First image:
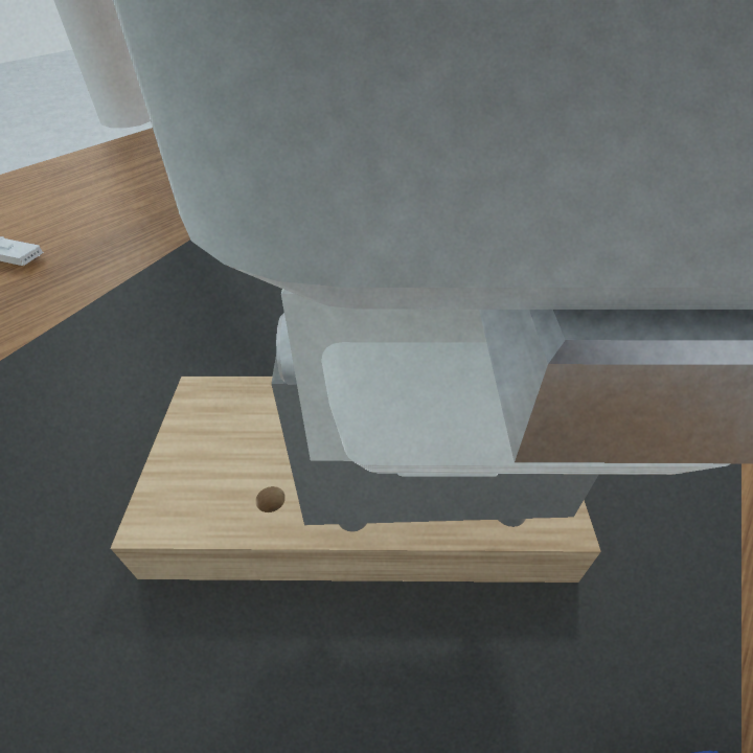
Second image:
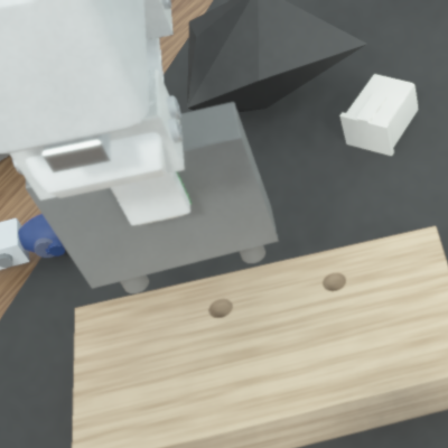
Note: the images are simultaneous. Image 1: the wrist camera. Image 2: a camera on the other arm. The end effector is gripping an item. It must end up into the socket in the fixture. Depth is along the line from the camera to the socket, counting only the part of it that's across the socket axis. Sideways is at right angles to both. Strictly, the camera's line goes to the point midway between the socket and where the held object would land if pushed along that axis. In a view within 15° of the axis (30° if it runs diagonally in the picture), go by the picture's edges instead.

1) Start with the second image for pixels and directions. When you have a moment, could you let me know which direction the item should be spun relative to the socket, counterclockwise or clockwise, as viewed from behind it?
Clockwise

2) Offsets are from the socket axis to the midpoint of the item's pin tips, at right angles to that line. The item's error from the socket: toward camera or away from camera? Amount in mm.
Away from camera, 14.6 mm.

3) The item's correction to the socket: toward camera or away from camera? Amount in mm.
Toward camera, 14.6 mm.

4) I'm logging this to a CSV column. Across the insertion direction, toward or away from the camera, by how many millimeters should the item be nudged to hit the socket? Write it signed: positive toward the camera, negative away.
14.6

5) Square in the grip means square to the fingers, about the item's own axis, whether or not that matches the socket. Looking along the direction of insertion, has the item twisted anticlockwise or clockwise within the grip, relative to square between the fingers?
anticlockwise

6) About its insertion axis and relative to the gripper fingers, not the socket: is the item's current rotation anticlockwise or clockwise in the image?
anticlockwise

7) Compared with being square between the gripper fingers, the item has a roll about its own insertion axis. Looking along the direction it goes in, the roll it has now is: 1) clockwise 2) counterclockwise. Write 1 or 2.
2

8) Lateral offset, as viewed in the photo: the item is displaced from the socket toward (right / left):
Left

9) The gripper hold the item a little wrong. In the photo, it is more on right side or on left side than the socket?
Left side

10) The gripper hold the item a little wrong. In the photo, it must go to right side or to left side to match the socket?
Right side
